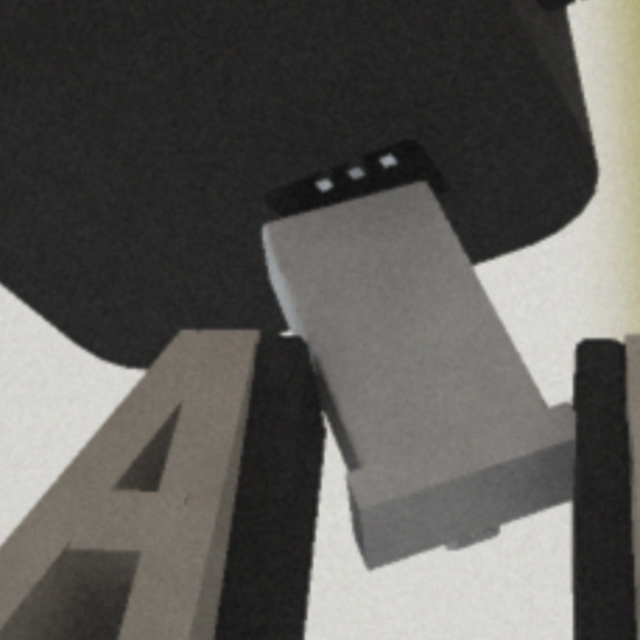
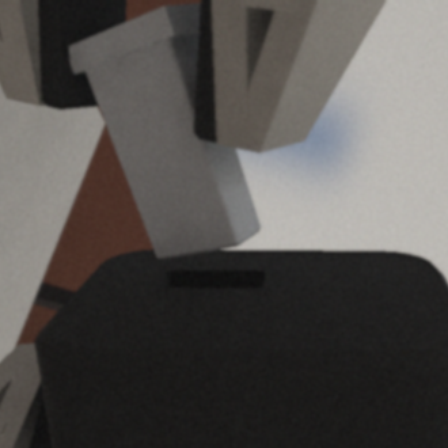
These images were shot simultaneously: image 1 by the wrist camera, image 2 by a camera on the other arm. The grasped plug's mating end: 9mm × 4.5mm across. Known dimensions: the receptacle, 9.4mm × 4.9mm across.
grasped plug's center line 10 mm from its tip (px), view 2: [170, 133]
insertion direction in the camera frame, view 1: [-0.10, -0.78, 0.61]
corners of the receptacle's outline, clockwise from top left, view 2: [167, 269], [266, 270], [262, 288], [156, 287]
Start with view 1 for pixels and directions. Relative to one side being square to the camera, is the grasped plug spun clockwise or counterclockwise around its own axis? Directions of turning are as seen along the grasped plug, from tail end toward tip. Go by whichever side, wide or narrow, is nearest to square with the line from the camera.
clockwise
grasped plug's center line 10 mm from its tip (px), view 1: [411, 365]
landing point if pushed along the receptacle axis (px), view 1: [344, 179]
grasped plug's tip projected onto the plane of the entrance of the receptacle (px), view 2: [212, 283]
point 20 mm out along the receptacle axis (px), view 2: [200, 43]
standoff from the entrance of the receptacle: 4 mm
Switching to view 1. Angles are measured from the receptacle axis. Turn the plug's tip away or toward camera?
toward
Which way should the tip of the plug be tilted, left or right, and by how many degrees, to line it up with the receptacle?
Right, 16 degrees
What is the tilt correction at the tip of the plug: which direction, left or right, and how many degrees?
Right, 16°
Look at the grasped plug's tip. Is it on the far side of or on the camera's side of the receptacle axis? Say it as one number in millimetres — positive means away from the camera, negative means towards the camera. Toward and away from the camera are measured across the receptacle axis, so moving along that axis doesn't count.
-1
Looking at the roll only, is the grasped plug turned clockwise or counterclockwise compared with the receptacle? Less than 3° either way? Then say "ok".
clockwise
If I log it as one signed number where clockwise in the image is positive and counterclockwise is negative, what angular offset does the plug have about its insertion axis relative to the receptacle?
25°
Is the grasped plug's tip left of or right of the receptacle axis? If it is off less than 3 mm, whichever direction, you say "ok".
ok
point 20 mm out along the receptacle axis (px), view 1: [374, 514]
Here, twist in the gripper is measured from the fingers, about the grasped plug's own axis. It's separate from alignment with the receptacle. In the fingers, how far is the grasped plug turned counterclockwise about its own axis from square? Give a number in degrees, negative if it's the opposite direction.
-1
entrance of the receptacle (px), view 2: [213, 278]
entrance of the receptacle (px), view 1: [357, 193]
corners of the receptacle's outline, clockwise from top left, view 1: [259, 195], [414, 135], [453, 190], [304, 245]
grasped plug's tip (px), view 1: [347, 229]
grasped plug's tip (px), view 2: [209, 245]
